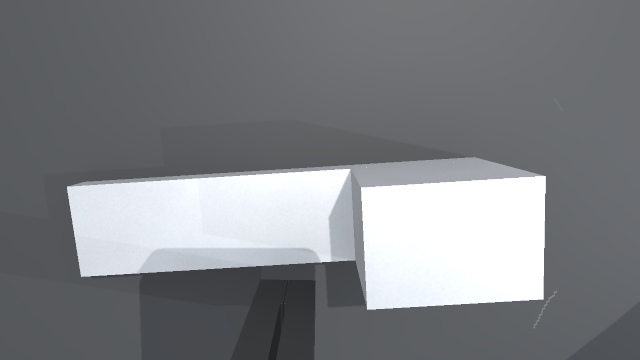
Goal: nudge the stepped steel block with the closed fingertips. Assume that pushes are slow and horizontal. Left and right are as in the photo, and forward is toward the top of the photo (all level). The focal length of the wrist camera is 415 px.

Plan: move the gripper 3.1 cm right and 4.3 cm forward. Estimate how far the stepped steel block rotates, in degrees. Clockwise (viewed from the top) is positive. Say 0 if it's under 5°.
0

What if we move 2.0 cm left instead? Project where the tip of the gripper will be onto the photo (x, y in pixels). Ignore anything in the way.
(228, 307)
